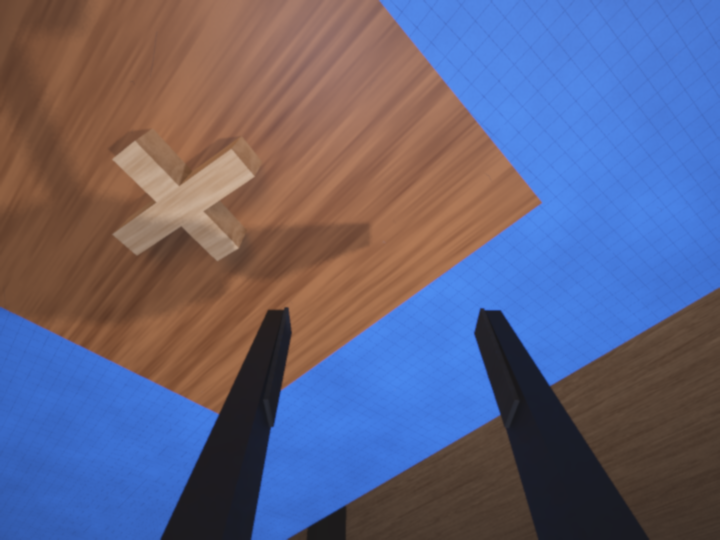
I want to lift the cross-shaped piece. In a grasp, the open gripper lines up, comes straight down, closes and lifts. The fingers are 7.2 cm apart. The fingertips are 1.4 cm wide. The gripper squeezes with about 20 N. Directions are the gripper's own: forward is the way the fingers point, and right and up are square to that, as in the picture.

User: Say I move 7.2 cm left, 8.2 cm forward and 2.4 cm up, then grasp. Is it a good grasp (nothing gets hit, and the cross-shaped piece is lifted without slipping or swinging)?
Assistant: No

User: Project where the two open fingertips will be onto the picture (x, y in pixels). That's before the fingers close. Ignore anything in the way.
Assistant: (168, 175) and (308, 176)

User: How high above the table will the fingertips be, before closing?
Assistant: 0.0 cm

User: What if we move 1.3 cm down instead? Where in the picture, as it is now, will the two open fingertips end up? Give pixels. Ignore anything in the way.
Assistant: (293, 343) and (470, 344)

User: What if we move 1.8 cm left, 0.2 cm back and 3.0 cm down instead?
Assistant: (253, 375) and (422, 376)
